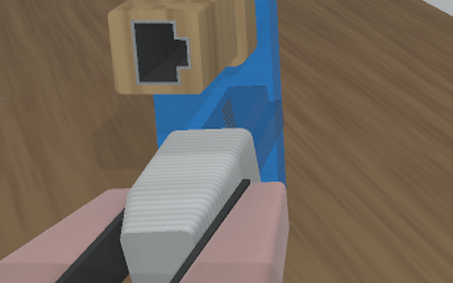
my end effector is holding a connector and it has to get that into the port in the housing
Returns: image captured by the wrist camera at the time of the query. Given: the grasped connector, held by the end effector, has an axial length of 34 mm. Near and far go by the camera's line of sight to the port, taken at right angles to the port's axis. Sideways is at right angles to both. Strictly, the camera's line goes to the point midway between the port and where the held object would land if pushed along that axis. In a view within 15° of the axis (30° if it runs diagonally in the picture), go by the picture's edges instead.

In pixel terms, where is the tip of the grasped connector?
[253, 111]

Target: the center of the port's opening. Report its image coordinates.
[156, 52]

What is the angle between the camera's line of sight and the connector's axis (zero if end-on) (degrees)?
42

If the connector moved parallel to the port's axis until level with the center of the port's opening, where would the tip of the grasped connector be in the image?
[268, 91]

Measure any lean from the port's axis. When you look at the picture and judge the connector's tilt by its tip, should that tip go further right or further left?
The tip should go further right.

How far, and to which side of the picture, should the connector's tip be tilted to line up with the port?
6° to the right

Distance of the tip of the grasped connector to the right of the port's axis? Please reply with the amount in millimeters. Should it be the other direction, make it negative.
20

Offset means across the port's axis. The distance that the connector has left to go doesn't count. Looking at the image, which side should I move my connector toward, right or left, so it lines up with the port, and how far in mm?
Left, 20 mm

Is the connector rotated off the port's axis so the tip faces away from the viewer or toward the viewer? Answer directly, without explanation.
Toward

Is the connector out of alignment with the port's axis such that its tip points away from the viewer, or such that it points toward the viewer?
Toward
